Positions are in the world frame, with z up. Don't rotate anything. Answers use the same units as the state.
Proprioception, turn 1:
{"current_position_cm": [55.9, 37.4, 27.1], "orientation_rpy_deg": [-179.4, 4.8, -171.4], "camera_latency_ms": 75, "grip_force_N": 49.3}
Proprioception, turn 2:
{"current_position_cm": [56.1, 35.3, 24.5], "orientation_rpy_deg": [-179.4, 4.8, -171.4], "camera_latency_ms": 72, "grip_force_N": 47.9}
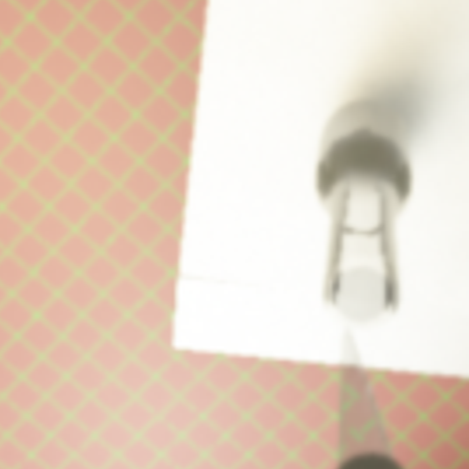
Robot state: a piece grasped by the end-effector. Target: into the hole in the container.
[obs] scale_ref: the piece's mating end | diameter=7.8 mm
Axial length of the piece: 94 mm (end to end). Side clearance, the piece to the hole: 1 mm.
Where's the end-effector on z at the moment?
24.5

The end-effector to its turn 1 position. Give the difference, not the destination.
[-0.2, 2.1, 2.6]
